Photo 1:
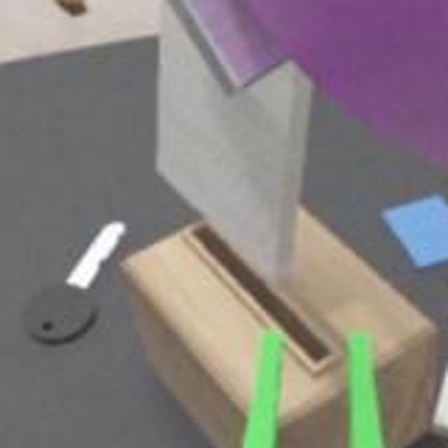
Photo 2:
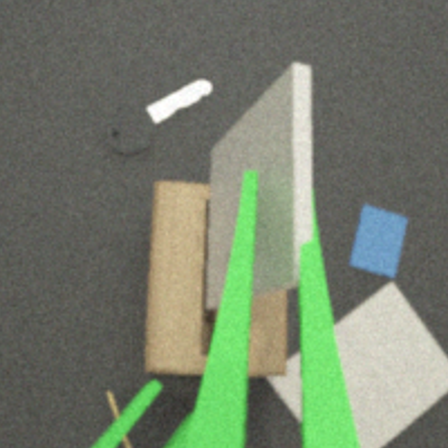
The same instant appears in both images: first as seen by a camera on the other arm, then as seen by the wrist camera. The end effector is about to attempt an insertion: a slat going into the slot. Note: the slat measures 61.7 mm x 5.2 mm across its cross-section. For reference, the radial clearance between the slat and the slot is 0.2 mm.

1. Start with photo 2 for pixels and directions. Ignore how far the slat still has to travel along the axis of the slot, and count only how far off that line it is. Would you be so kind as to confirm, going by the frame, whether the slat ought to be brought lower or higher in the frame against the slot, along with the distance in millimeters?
Lower, 17.1 mm
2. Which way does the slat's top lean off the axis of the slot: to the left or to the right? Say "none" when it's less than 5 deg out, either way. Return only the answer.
right
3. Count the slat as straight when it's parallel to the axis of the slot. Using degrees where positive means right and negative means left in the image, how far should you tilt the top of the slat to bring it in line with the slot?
-12°
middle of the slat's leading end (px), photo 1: (218, 220)
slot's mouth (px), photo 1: (256, 287)
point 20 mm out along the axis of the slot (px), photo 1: (248, 233)
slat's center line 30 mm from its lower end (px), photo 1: (223, 122)
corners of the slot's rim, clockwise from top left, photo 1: (189, 231), (206, 223), (333, 352), (315, 363)
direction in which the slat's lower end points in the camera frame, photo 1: [-0.11, 0.79, 0.61]
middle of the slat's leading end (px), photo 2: (215, 227)
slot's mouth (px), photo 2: (210, 276)
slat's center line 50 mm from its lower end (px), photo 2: (265, 192)
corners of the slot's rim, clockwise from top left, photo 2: (206, 198), (220, 199), (215, 356), (200, 355)
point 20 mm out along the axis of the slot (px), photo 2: (214, 269)
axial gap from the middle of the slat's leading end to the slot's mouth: 12.3 mm
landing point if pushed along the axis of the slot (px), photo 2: (212, 233)
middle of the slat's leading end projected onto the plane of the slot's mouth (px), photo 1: (223, 252)
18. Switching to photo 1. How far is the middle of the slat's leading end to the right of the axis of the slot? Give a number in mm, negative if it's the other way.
-7.3
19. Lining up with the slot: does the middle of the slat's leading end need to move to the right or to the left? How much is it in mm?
right, 7.3 mm
